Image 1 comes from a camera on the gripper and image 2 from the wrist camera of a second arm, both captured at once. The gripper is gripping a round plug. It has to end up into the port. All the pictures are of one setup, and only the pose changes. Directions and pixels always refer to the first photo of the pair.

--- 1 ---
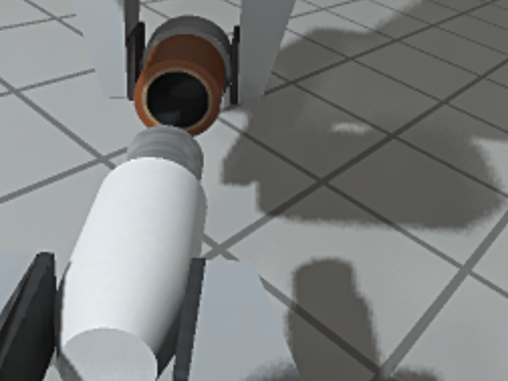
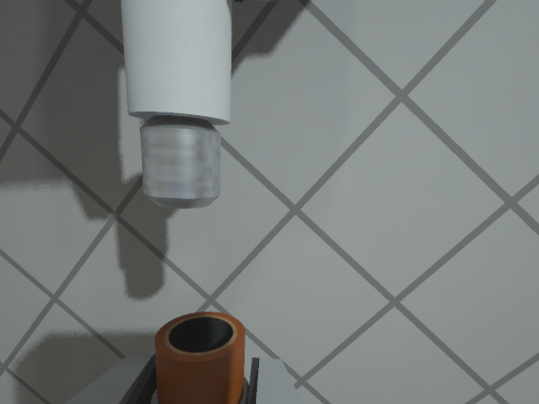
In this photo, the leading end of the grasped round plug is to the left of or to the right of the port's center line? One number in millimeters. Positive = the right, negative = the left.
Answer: +1
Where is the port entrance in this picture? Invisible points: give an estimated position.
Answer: (177,100)
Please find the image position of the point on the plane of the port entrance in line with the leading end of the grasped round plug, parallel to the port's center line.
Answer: (186,81)

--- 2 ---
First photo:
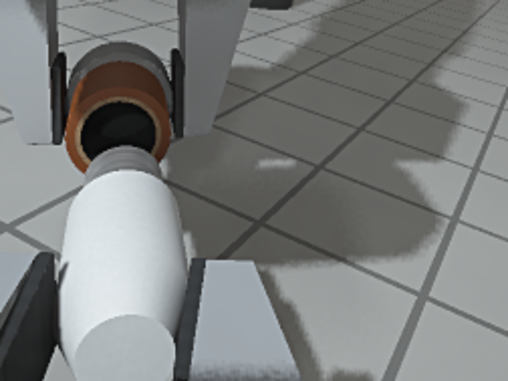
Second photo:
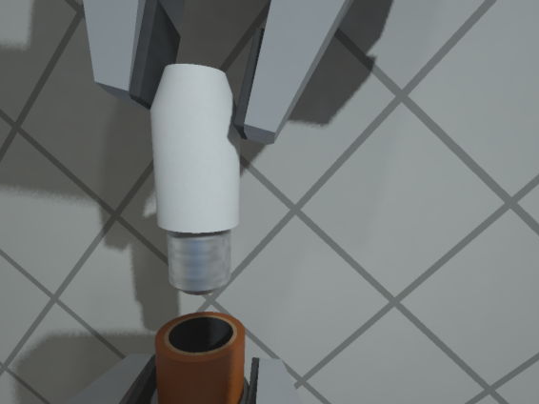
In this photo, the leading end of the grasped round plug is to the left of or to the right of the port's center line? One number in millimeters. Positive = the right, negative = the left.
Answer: +1
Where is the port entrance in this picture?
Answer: (118,136)
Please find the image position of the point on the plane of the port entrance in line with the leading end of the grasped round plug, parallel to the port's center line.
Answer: (123,151)

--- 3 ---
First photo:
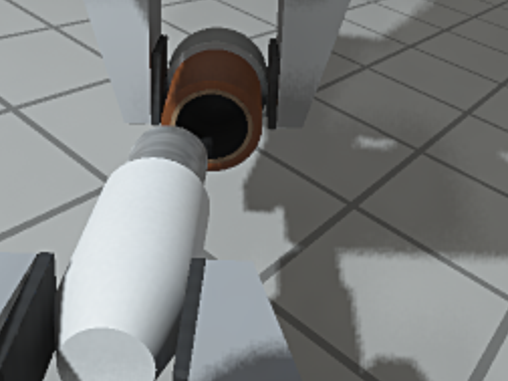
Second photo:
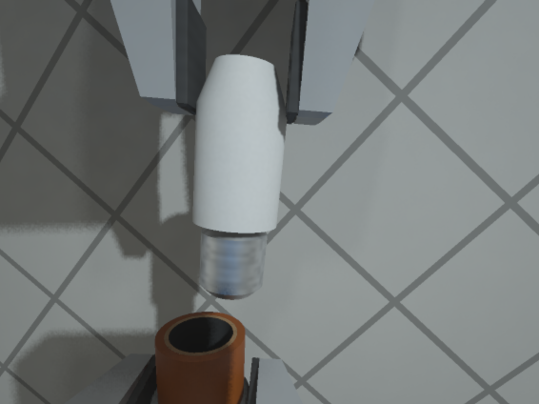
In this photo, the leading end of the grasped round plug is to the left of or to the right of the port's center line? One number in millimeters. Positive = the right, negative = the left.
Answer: -6
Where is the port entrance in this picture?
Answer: (211,127)
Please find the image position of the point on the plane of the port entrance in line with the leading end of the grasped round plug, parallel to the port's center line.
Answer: (178,123)
